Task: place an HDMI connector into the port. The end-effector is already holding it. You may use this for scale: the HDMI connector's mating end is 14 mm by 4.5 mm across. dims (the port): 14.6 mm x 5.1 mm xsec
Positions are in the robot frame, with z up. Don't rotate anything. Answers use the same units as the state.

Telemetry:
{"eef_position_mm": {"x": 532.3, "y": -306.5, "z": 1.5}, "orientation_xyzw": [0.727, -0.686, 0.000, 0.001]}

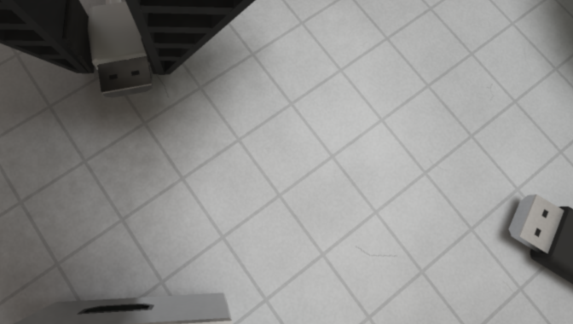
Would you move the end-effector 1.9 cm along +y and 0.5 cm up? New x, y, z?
{"x": 532.3, "y": -287.5, "z": 6.5}
